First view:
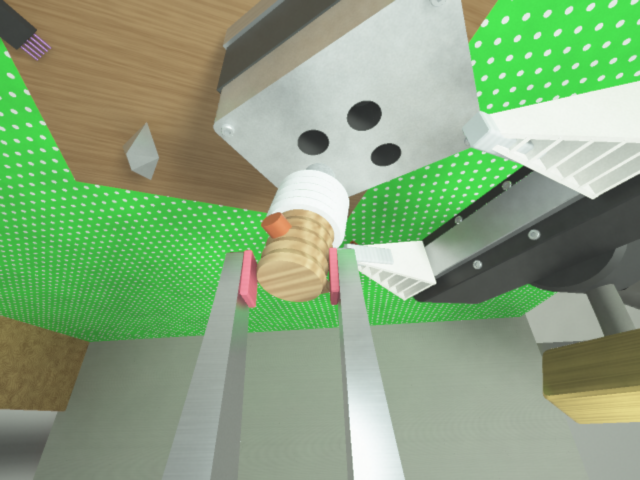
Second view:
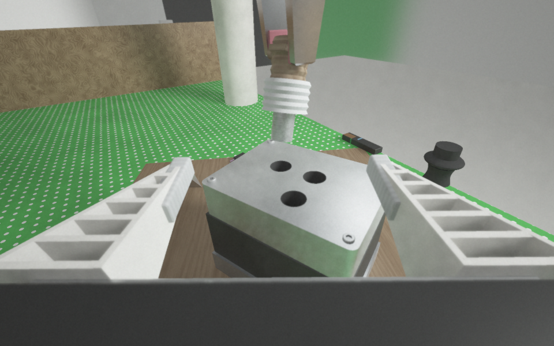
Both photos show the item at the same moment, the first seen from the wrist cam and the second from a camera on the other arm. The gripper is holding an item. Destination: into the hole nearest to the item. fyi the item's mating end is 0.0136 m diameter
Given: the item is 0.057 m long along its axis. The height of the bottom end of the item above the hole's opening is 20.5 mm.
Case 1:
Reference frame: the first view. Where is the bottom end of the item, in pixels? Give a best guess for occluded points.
(319, 176)
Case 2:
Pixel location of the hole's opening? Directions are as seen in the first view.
(313, 143)
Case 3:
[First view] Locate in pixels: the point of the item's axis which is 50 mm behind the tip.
(294, 264)
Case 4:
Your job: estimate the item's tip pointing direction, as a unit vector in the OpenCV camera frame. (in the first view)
[0.17, -0.72, 0.68]
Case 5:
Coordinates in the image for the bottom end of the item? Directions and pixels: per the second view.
(281, 140)
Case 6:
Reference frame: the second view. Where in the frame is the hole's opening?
(280, 166)
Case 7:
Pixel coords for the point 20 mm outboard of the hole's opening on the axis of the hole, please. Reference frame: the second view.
(280, 139)
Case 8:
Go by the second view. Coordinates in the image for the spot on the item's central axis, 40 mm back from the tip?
(288, 72)
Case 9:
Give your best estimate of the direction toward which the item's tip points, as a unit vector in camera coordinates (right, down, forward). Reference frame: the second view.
[-0.10, 0.95, 0.30]
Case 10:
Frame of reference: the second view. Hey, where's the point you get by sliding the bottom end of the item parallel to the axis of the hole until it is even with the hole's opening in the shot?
(281, 167)
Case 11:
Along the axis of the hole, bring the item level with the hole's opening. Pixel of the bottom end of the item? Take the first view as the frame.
(318, 143)
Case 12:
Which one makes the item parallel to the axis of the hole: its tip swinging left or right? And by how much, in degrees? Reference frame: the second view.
Right, 7°
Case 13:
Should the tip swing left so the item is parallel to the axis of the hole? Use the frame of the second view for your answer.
No
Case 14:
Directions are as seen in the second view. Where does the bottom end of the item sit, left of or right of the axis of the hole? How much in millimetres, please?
Right, 0.7 mm
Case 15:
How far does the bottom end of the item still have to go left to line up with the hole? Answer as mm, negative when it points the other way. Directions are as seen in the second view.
0.7
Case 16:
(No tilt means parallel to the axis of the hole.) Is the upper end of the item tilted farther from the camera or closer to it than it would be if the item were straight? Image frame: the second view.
farther
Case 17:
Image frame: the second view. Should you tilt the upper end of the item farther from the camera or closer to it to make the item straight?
closer
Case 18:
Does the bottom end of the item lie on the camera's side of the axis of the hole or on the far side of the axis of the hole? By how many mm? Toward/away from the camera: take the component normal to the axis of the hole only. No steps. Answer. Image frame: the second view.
Camera's side, 2.3 mm
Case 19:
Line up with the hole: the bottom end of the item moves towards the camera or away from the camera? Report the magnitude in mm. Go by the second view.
Away, 2.3 mm
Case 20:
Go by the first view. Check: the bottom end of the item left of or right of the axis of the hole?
Right
